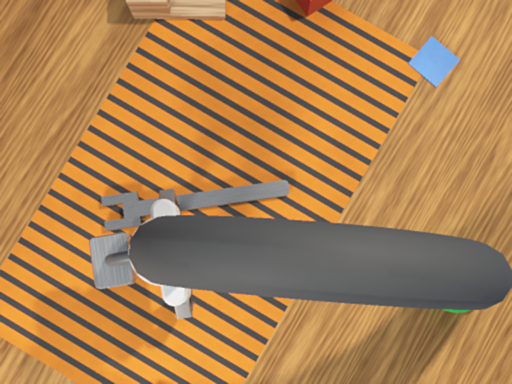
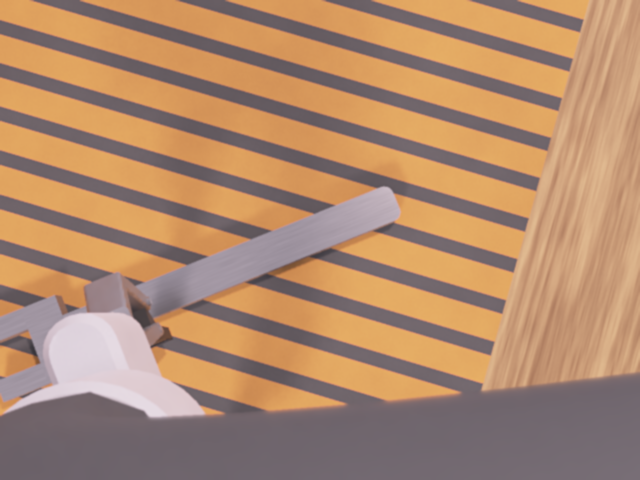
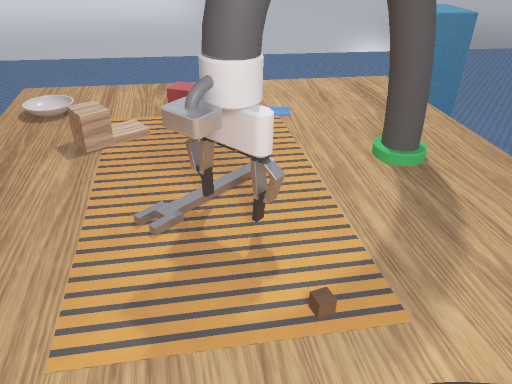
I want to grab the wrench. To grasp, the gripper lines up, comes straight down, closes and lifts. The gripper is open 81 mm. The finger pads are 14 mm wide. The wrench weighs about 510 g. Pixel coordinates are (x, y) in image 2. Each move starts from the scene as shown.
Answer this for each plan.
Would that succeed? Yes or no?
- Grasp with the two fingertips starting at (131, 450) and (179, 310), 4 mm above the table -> No
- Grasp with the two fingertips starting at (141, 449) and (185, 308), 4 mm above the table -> No
